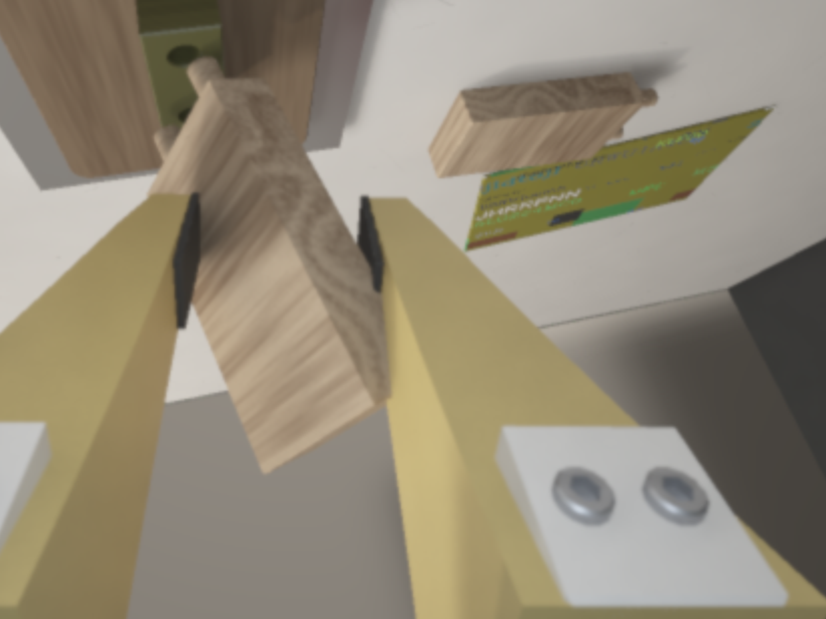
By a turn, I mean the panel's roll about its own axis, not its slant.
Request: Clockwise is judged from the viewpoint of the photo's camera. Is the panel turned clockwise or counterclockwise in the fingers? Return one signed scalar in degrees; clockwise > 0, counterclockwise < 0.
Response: 29
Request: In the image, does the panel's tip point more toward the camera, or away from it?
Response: Away
